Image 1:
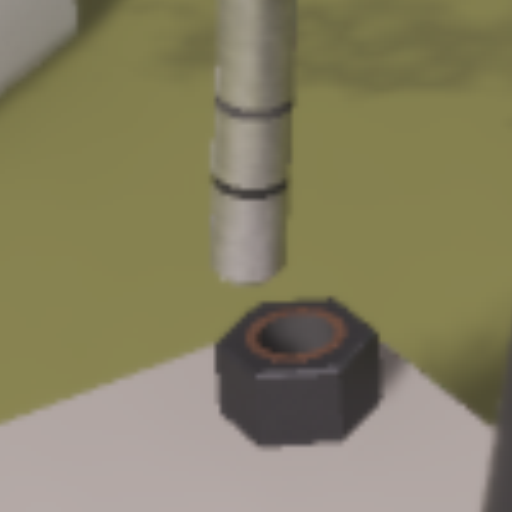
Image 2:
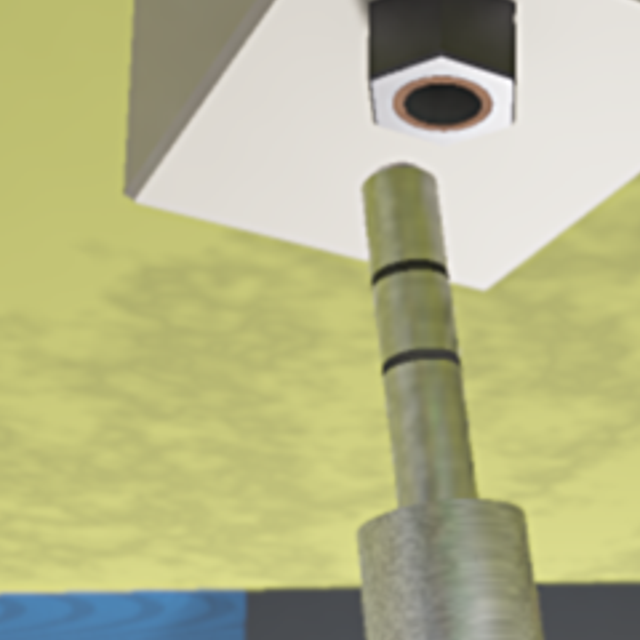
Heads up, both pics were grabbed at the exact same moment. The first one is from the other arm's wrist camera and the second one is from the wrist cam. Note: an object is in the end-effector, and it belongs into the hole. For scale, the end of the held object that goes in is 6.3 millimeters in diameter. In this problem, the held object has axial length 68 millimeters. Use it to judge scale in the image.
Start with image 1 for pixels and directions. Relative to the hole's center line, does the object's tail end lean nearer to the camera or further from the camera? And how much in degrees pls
Nearer, 4°

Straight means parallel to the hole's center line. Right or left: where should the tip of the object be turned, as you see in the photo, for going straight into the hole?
right

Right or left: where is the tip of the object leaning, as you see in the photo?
left

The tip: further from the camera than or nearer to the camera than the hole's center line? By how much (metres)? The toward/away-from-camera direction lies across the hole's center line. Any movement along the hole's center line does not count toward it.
Further, 0.0012 m
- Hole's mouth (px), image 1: (295, 334)
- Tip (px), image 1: (247, 270)
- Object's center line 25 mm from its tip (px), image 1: (258, 9)
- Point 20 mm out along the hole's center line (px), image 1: (279, 124)
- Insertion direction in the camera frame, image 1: [0.02, 0.92, 0.39]
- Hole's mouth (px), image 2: (442, 104)
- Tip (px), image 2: (397, 176)
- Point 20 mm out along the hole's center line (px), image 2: (441, 332)
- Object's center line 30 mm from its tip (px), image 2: (441, 526)
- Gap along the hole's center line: 0.0059 m
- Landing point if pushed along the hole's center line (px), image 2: (398, 110)
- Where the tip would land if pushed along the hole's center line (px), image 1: (252, 331)
